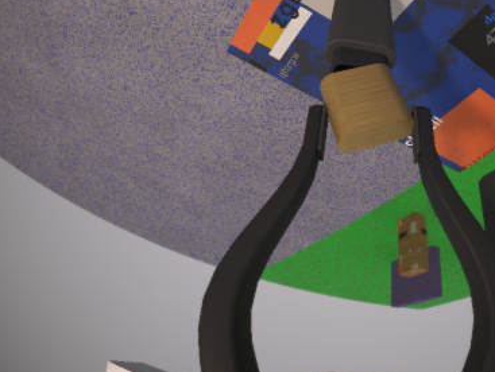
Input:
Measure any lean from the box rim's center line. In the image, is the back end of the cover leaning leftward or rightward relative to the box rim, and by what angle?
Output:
Rightward, 19°
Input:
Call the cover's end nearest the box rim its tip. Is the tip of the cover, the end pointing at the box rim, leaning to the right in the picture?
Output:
No
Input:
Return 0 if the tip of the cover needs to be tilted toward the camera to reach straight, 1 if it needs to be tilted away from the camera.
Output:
1
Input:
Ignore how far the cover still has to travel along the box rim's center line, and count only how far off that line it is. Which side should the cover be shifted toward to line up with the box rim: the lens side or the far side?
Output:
the far side
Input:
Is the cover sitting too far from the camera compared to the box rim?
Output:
No
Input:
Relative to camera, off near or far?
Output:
Near
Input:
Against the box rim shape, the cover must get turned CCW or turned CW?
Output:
CW
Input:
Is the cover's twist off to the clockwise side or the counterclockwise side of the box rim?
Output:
counterclockwise
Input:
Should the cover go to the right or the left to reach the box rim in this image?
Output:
The right
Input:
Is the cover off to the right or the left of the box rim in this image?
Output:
The left
